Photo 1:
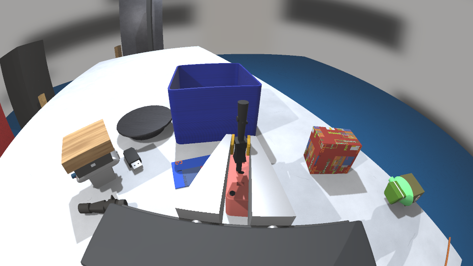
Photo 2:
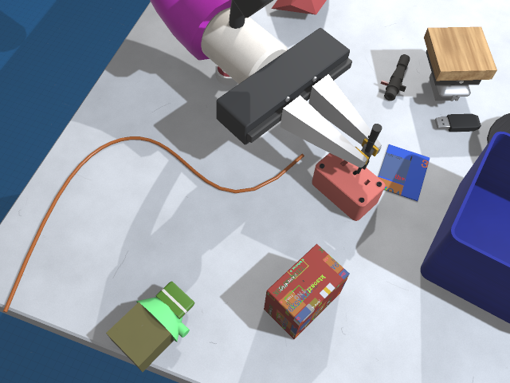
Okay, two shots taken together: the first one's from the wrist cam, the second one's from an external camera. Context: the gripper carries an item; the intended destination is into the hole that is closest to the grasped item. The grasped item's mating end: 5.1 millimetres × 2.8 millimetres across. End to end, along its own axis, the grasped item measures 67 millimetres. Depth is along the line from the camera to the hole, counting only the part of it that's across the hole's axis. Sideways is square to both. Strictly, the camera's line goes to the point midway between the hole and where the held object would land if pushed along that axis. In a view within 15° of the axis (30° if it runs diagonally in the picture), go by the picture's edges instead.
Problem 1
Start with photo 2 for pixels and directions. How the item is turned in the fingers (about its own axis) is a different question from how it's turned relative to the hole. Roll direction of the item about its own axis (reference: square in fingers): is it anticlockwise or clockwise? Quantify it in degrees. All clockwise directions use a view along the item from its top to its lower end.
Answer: Hard to tell from this view: probably between 4.0° clockwise and 40.0° anticlockwise. A closer look or another angle would help.
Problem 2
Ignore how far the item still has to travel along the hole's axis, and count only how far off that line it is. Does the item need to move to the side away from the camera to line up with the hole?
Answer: No
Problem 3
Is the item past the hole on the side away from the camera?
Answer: Yes
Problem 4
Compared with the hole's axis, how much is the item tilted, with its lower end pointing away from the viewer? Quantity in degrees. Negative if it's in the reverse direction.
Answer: +0.2
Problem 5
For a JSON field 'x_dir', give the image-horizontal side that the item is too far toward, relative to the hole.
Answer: right
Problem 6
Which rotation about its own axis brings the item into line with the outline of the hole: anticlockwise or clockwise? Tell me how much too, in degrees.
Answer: Can't tell exactly from this view: somewhere between 54.0° clockwise and 10.0° clockwise. I'd look again from closer, or from another side.
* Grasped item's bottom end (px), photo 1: (238, 170)
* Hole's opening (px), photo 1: (241, 172)
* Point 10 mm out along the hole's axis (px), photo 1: (241, 164)
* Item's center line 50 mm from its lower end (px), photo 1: (241, 122)
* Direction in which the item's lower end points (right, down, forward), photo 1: [-0.04, 0.84, 0.54]
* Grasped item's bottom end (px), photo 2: (358, 171)
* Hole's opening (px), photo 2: (355, 172)
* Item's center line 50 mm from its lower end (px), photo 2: (372, 139)
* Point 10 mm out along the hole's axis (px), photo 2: (357, 166)
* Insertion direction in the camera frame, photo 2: [-0.03, 0.50, 0.87]
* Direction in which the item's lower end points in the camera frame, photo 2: [-0.05, 0.49, 0.87]
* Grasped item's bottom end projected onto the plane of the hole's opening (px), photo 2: (358, 172)
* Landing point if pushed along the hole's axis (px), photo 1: (238, 170)
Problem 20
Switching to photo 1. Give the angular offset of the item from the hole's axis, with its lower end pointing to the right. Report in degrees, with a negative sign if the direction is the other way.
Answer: +0.4
